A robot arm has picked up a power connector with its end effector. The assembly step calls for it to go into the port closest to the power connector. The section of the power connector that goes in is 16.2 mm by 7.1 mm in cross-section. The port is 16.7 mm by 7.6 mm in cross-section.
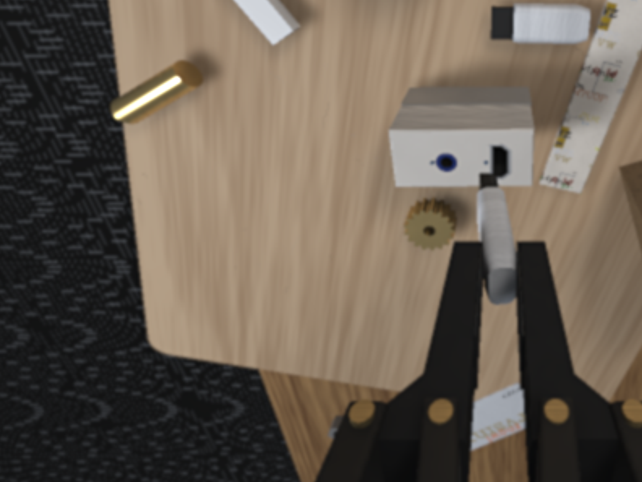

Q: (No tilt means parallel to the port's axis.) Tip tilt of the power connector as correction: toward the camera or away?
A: As correction, the tip should be tilted 2° away from the camera.
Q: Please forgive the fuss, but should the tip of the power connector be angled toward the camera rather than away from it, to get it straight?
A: No
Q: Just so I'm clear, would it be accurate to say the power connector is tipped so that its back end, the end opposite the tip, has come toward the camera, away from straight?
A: No
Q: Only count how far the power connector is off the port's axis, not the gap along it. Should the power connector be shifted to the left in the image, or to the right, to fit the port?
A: It should be shifted to the right.
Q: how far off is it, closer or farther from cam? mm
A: closer, 2.9 mm
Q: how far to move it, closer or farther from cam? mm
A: farther, 2.9 mm
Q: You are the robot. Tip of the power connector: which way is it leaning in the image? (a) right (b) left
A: b
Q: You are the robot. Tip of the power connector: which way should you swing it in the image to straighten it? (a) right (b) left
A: a
